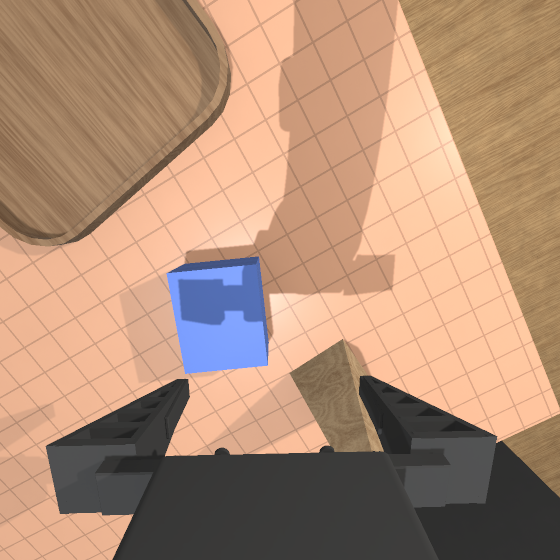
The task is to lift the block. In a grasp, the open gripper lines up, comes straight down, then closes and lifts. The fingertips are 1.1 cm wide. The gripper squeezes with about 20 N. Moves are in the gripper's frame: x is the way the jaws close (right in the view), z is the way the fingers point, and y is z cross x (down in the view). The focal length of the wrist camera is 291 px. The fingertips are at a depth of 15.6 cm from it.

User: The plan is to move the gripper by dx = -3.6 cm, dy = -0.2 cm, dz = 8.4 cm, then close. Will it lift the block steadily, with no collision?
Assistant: Yes

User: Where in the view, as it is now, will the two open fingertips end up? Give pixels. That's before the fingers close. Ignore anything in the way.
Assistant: (174, 326) and (286, 324)
